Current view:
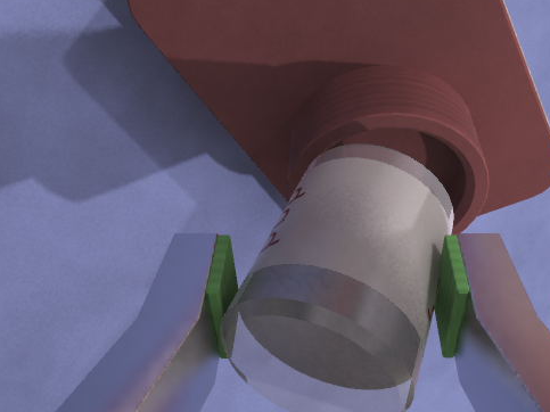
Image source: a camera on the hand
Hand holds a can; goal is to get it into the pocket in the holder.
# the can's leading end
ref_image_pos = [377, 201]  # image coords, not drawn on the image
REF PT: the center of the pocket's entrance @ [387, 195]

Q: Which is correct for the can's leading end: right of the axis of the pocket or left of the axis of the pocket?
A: Left
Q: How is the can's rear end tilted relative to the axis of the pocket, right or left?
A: Left
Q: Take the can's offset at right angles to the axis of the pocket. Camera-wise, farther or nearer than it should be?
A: Nearer
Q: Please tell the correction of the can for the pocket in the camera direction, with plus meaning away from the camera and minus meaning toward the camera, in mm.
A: +6.2 mm
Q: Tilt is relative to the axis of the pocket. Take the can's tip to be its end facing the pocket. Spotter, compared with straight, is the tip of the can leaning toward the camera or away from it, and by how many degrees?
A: Away from the camera, 4°
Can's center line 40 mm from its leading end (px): [323, 340]
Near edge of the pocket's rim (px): [382, 133]
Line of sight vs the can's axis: 45°
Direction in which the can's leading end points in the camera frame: [0.31, -0.59, 0.74]
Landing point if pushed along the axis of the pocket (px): [375, 178]
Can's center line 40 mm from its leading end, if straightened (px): [390, 352]
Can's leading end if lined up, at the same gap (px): [389, 218]
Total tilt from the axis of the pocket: 18°
